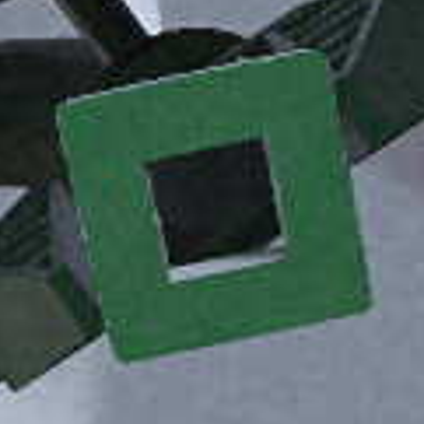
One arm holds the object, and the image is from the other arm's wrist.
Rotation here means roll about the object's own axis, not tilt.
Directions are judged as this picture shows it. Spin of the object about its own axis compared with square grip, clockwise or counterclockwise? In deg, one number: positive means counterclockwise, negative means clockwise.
-22
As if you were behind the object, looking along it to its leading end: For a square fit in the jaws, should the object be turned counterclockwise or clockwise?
Clockwise
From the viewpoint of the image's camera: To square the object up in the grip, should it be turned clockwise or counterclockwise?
Counterclockwise
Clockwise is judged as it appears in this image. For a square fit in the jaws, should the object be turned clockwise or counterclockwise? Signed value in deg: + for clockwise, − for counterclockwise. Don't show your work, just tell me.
-22
